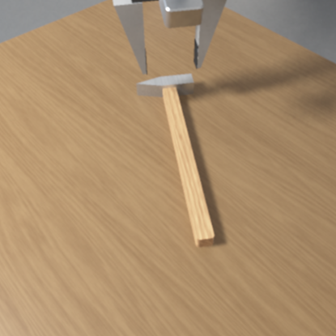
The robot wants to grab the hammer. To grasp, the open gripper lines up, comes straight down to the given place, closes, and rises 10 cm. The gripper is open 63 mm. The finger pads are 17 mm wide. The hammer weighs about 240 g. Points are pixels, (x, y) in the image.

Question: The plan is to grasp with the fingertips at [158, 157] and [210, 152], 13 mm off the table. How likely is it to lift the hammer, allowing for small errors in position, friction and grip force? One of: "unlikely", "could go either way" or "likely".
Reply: could go either way
